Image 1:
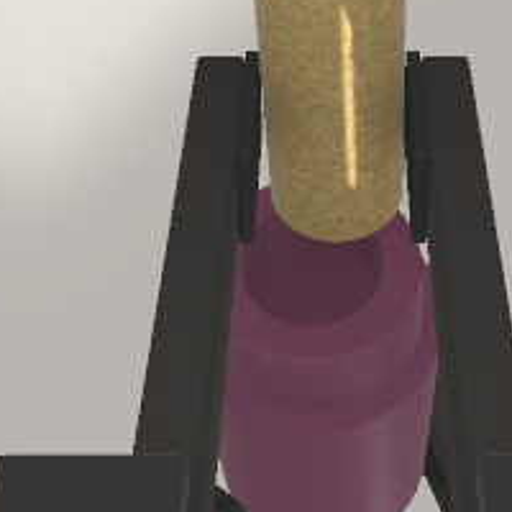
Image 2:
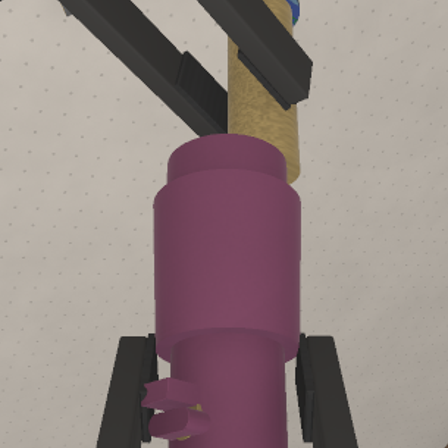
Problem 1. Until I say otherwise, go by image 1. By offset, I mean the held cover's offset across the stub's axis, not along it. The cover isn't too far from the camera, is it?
No, it isn't.
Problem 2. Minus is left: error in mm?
-4 mm
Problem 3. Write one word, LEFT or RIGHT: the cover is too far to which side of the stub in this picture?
LEFT
